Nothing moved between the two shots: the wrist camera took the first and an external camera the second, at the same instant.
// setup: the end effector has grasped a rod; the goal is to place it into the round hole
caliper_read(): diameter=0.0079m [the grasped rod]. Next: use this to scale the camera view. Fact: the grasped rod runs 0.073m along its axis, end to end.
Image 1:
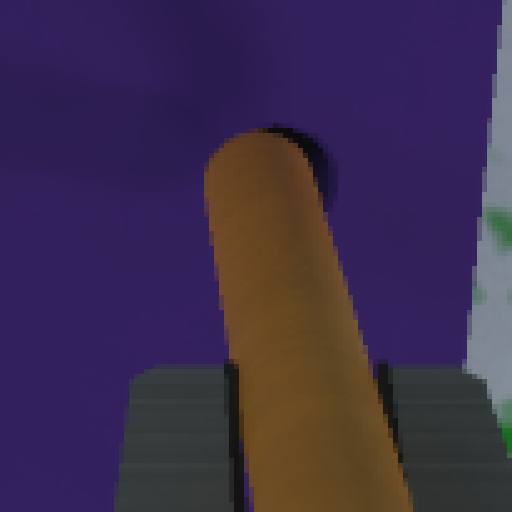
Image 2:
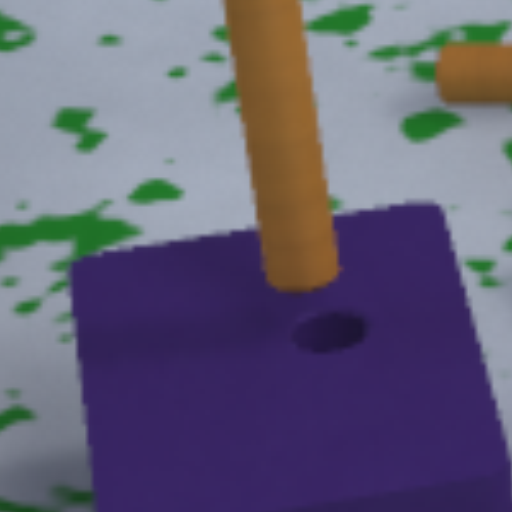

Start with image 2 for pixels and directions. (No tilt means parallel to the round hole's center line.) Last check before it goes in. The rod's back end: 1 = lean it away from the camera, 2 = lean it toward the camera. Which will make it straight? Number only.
2

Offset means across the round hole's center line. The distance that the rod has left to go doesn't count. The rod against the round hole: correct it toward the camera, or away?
toward the camera

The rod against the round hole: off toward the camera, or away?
away

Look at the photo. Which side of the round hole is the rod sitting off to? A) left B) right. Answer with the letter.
A

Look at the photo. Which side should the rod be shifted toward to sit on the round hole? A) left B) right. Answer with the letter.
B

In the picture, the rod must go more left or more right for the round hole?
More right
